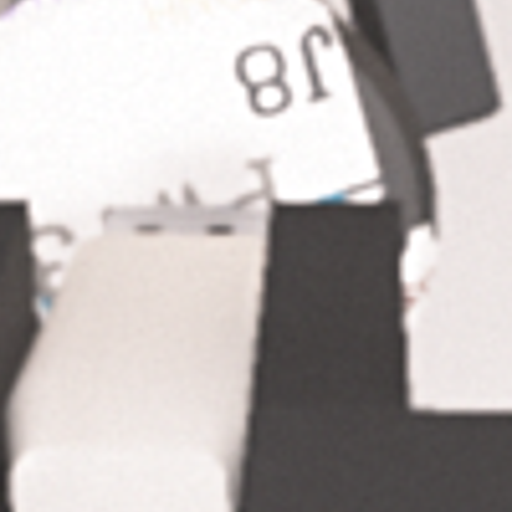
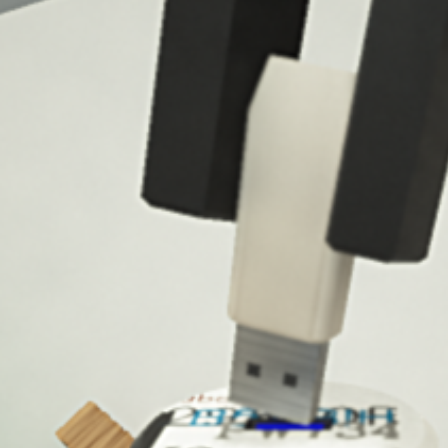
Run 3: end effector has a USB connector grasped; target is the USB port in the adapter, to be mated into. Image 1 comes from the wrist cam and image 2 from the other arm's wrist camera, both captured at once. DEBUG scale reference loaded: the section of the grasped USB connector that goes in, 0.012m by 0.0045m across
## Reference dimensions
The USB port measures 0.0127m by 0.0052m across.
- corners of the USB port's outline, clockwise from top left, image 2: x=247, y=416, x=334, y=416, x=332, y=430, x=241, y=430
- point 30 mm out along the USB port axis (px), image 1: x=209, y=394
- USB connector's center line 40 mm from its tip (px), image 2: x=317, y=97
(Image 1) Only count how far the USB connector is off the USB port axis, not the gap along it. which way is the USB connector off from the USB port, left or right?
right
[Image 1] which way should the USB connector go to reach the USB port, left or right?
left
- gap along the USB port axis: 0.0030 m
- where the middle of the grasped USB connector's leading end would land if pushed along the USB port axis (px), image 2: x=273, y=429
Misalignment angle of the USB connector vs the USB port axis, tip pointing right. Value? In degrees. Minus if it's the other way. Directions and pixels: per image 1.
11
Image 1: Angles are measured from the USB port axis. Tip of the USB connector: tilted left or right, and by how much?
Right by 11°
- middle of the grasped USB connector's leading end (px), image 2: x=272, y=409
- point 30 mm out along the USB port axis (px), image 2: x=278, y=204
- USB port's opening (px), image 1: x=172, y=253
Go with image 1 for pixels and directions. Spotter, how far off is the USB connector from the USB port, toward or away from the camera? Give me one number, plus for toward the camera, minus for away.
+2.1 mm
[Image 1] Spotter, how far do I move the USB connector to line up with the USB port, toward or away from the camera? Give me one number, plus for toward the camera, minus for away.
-2.1 mm
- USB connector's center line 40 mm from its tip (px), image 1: x=127, y=478
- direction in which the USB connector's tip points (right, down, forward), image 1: [0.02, -0.29, 0.96]
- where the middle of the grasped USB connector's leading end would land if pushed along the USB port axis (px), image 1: x=188, y=221
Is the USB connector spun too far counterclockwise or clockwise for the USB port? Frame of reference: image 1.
Clockwise
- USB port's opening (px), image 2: x=289, y=423
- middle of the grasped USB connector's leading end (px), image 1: x=191, y=232
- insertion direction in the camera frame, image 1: [-0.16, -0.23, 0.96]
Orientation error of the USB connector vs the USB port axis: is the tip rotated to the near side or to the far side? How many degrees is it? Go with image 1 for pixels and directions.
near side, 1°
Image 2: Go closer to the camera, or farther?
Farther.
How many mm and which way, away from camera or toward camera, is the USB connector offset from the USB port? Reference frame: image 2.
1.8 mm toward the camera.
